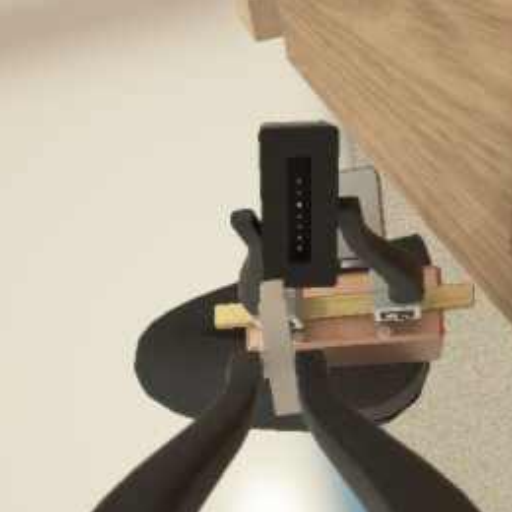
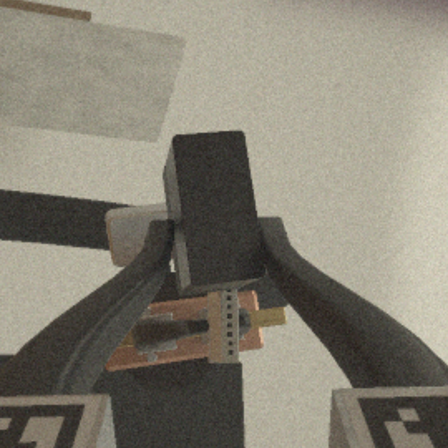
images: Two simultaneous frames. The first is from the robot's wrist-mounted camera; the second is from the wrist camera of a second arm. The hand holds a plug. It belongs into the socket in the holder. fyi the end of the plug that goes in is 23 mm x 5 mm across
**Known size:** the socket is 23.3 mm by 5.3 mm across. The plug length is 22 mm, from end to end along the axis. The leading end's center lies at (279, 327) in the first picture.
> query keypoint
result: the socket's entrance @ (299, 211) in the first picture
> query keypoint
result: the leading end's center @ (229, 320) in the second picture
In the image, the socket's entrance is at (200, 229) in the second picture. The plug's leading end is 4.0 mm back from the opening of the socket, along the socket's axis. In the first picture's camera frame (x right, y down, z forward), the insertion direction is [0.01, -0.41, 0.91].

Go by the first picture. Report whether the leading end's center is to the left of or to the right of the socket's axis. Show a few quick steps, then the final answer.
Leading end at (279, 327), socket at (299, 211)
Gap along the axis ≈ 4.0 mm
Pushed straight in, it lands at (279, 322)
Its miss has a component of 18.8 px to the left
Scale that way ≈ 4.28 px/mm
Offset = 18.8 / 4.28 = 4.4 mm
Final answer: Left
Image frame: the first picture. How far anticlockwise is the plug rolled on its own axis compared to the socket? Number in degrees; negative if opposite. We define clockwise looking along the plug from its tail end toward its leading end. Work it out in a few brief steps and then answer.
Across its leading end, its midline runs from (268, 328) to (289, 325)
Matched to the socket, that would run from (268, 327) to (289, 327)
So it's rolled about 7° anticlockwise
Final answer: 7
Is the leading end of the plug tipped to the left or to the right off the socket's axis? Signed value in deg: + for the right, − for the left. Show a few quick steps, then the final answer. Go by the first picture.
Leading end at (279, 327)
20 mm back along its center line: (280, 358)
If it were straight, that would be at (280, 358)
The difference has a component of 0.0 px to the right
At about 4.79 px/mm, that's 0.0 / 4.79 = 0.0 mm
Its tail end leans asin(0.0 / 20) = 0° that way
Final answer: 0
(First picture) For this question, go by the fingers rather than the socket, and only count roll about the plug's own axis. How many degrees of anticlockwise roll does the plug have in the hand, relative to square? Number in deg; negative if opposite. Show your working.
Across its leading end, its midline runs from (268, 328) to (289, 325)
Square in the fingers, that would run from (268, 327) to (289, 327)
So it's rolled about 7° anticlockwise
Final answer: 7
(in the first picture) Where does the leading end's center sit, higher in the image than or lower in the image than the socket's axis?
Lower
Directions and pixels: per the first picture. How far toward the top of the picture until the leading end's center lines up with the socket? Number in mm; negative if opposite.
26.1
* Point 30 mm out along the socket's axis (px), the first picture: (306, 238)
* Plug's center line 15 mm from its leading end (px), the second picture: (220, 322)
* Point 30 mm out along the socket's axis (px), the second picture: (187, 246)
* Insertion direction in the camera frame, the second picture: [0.15, -0.19, -0.97]
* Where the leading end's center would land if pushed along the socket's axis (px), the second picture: (232, 320)
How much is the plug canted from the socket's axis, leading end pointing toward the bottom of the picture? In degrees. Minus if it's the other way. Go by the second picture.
0
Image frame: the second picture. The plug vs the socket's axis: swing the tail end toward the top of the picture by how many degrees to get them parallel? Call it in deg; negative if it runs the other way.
0
